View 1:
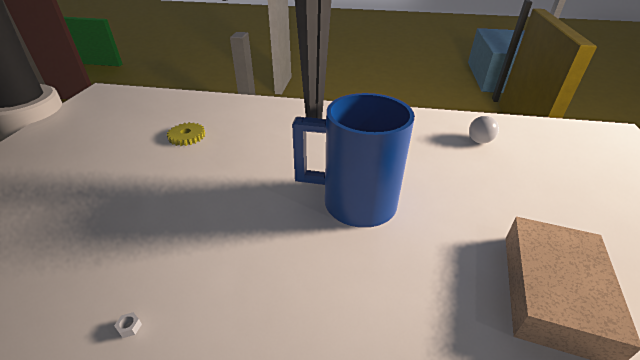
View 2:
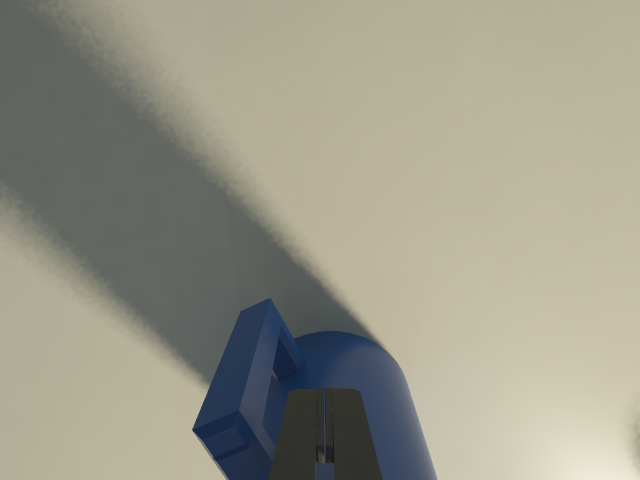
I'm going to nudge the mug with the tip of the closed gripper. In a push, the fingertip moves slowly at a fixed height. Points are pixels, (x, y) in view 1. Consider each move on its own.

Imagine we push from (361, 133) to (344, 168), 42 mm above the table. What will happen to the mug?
It slides, and turns counterclockwise by about 35° (seen from above).

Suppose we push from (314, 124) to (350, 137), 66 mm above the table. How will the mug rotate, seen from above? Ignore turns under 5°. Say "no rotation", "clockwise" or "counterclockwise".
no rotation

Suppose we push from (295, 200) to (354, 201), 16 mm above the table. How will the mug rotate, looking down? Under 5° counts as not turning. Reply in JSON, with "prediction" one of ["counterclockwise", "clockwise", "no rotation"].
{"prediction": "counterclockwise"}
